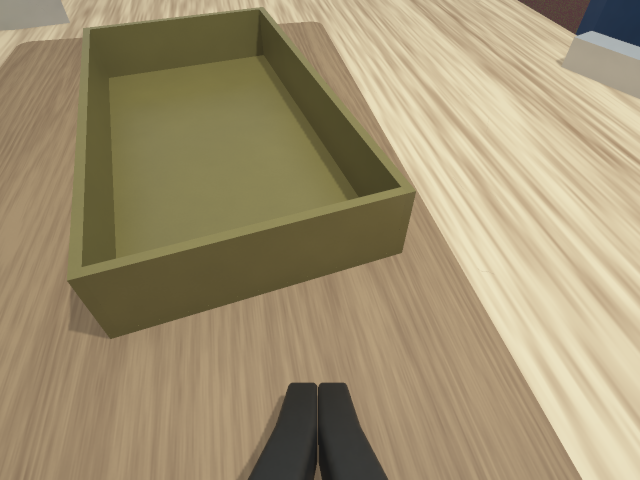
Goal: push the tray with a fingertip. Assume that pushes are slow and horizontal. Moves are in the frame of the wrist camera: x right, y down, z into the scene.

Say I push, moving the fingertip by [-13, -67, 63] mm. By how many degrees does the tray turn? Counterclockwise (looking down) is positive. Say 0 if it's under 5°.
6
